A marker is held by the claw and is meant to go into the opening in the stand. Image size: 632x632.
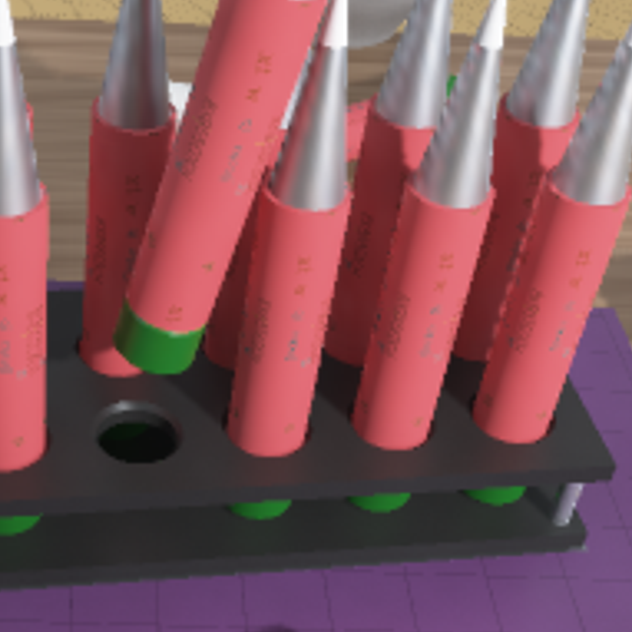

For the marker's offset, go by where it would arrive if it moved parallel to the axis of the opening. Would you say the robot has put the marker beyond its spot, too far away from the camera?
Yes
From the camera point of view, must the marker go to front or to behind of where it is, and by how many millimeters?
To front, 1.6 mm
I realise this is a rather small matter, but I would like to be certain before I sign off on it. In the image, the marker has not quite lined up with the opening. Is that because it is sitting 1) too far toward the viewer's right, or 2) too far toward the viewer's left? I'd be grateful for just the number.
1
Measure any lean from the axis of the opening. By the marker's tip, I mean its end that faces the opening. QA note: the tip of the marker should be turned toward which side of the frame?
Right
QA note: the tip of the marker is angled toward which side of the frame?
Left
